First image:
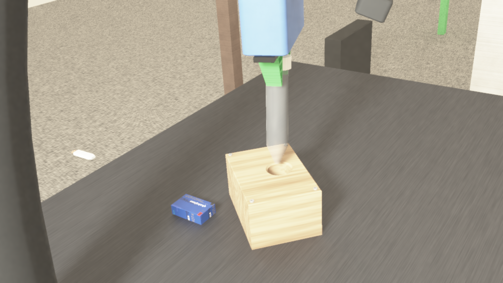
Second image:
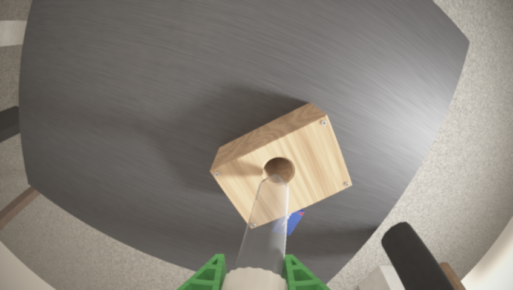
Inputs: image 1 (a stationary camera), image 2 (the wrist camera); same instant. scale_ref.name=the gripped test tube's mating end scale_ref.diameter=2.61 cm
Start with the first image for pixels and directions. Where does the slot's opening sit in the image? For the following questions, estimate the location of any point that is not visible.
(279, 168)
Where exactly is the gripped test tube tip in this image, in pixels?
(277, 162)
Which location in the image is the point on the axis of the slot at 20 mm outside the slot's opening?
(278, 154)
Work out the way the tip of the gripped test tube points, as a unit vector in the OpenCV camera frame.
[0.02, 0.94, 0.33]
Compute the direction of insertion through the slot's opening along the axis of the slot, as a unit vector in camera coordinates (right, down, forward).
[0.06, 0.88, 0.47]
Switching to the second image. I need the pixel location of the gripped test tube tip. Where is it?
(275, 176)
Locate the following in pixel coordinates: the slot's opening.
(278, 171)
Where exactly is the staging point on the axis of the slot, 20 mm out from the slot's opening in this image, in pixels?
(280, 182)
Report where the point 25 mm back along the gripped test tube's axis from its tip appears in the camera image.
(273, 191)
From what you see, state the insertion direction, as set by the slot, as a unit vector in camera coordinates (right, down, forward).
[0.00, -0.36, 0.93]
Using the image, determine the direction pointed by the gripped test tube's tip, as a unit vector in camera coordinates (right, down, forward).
[0.16, -0.35, 0.92]
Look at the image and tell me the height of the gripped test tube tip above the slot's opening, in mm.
5.7 mm
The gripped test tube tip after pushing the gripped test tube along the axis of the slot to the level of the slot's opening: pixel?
(275, 174)
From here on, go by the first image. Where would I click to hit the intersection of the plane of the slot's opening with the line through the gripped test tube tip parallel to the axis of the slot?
(277, 166)
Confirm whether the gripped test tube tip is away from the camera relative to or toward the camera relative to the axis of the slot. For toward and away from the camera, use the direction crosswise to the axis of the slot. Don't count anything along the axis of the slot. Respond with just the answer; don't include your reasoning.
away
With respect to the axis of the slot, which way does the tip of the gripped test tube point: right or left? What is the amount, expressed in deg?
left, 2 deg
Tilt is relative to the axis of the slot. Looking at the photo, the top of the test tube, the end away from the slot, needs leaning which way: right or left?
left
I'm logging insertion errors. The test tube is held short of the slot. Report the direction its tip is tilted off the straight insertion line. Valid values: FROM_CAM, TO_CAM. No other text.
TO_CAM
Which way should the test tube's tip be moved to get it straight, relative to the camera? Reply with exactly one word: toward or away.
away
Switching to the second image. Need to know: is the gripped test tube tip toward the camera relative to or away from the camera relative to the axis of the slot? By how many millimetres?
away, 2.1 mm
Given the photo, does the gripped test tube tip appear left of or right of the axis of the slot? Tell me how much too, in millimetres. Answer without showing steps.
left, 3.6 mm
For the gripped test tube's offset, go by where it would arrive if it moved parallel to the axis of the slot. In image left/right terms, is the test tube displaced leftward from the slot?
Yes
